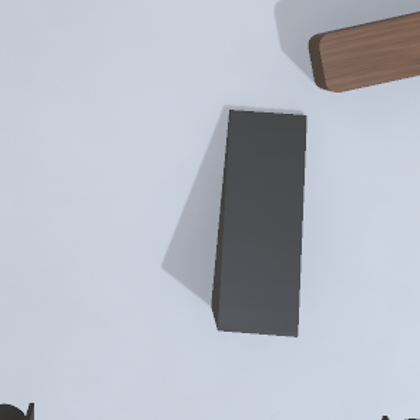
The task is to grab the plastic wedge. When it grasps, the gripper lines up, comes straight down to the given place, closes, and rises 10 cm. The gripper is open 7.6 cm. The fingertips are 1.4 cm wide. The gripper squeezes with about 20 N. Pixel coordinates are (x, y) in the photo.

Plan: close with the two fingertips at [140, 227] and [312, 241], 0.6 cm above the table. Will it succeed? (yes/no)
yes
